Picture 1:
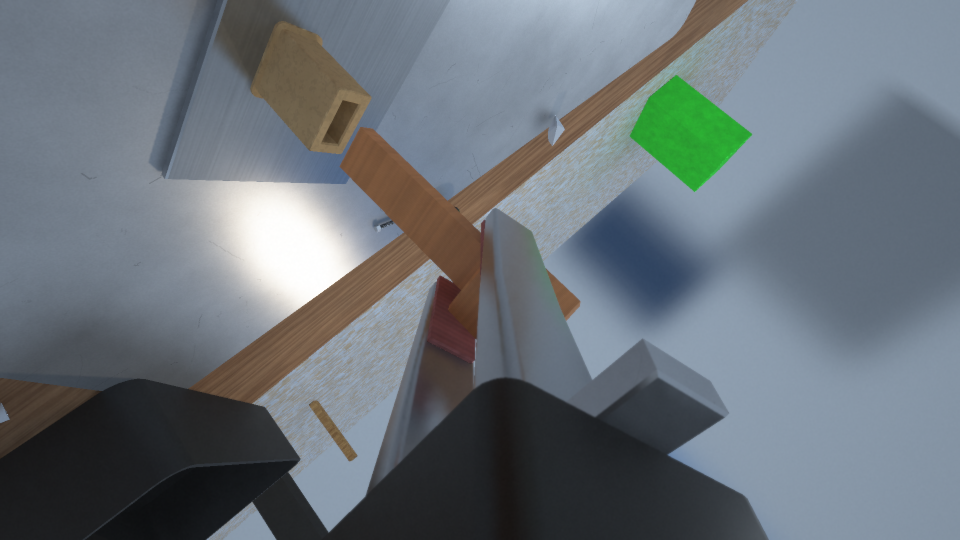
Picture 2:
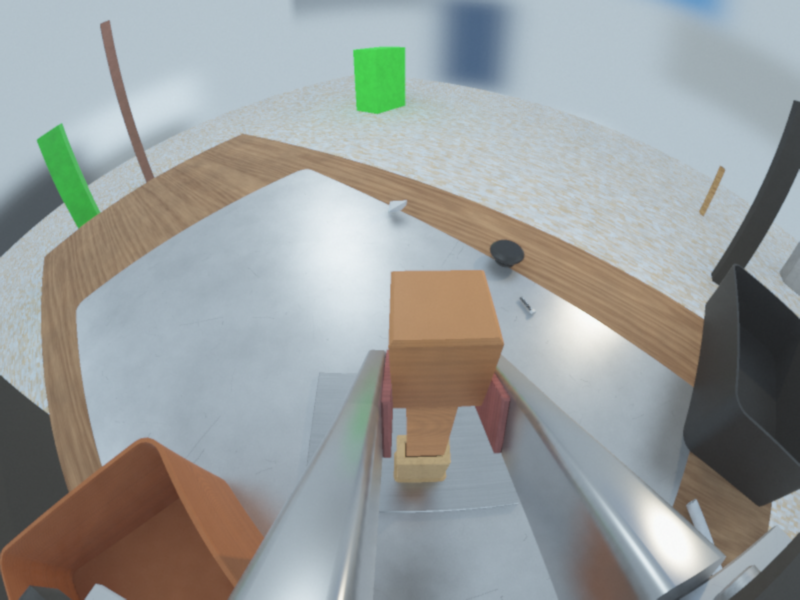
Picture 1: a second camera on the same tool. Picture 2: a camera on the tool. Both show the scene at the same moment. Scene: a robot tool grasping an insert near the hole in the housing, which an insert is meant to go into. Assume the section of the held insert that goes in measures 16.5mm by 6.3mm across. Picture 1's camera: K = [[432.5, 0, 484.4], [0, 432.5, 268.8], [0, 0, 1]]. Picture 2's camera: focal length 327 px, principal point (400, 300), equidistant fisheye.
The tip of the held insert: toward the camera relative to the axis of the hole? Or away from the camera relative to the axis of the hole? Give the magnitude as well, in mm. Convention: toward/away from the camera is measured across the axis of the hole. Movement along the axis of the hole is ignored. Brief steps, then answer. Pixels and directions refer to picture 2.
Picture 2: tip at (425, 449), hole at (423, 449)
Picture 1: tip at (356, 147), hole at (340, 124)
Let g be the gap along the axis, d the offset away from picture 2's camera, and s the offset to the right in picture 2
s ≈ 0.8 mm
In picture 2 it looks 0.4 mm out along the axis: 0.28 g + 0.96 d - 0.01 s = 0.4
In picture 1 it looks 8.7 mm out along the axis: 0.77 g + 0.61 d + 0.15 s = 8.7
Solving: g = 14.1 mm, d = -3.7 mm
So: 3.7 mm toward
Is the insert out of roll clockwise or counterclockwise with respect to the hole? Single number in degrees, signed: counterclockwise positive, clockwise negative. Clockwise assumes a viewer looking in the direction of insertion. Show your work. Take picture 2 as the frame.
Across its tip, its midline runs from (406, 449) to (443, 448)
Matched to the hole, that would run from (406, 449) to (443, 448)
So it's rolled about 0°
So: 0
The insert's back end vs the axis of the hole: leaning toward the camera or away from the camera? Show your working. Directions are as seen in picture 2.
If it were straight, the insert would be seen about 17° from end-on
It's seen about 20° from end-on
Its back end leans 20 - 17 = 3° away from the camera, so its tip points toward the camera
So: away
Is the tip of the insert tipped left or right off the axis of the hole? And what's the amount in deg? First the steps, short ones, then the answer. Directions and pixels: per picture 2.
Tip at (425, 449)
50 mm back along its center line: (432, 396)
If it were straight, that would be at (435, 404)
The difference has a component of 4.7 px left
At about 3.19 px/mm, that's 4.7 / 3.19 = 1.5 mm
Its back end leans asin(1.5 / 50) = 2° that way, so its tip points right
So: 2° right
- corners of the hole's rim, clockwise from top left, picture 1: (343, 101), (359, 105), (338, 145), (322, 142)
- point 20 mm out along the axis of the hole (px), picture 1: (374, 159)
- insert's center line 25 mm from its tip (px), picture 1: (403, 194)
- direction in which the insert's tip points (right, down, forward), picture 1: [-0.70, -0.69, 0.20]
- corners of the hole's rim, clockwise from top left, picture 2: (405, 442), (441, 442), (441, 456), (405, 457)
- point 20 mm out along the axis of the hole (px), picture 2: (426, 437)
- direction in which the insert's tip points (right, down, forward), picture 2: [0.02, 0.72, 0.70]
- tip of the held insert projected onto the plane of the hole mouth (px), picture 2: (423, 457)
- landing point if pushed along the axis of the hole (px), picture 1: (332, 122)
